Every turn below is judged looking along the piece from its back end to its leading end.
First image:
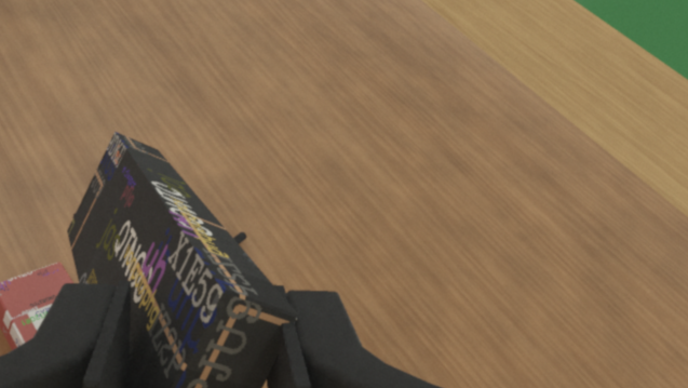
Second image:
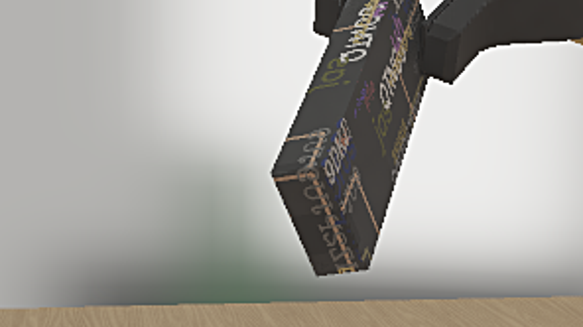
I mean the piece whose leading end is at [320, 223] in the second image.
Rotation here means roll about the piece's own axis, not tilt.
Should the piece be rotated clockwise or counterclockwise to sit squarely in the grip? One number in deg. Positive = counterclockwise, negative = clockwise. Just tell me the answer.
24.6

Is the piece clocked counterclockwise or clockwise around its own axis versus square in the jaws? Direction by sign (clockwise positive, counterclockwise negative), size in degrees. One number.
24.6
